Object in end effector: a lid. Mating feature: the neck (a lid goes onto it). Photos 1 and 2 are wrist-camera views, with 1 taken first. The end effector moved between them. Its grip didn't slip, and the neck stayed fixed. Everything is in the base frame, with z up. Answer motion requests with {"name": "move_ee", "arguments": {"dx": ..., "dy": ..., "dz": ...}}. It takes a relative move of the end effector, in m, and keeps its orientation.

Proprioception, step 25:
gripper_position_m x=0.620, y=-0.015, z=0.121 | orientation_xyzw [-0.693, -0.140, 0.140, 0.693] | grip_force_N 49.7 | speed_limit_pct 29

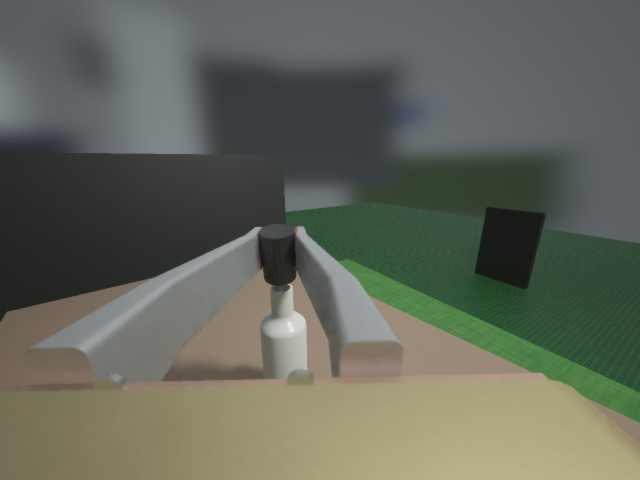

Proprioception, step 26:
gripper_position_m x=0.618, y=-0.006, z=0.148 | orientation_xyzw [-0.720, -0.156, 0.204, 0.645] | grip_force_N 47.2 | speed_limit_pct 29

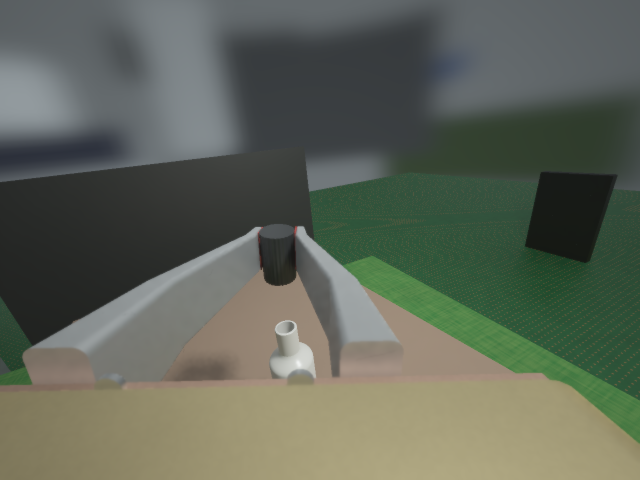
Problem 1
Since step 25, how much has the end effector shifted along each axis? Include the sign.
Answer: x=-0.002, y=0.009, z=0.027
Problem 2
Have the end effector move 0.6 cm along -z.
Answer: {"name": "move_ee", "arguments": {"dx": 0.000, "dy": 0.000, "dz": -0.006}}
